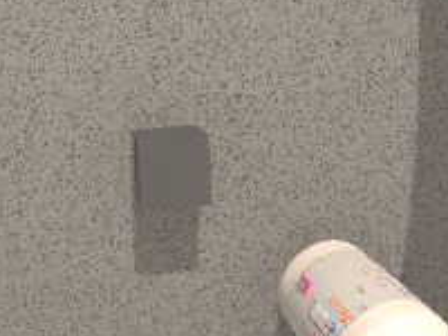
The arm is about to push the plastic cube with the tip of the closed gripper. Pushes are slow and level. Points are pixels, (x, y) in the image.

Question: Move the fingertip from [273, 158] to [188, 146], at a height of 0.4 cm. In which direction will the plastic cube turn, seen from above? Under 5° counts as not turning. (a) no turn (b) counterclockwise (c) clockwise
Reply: b
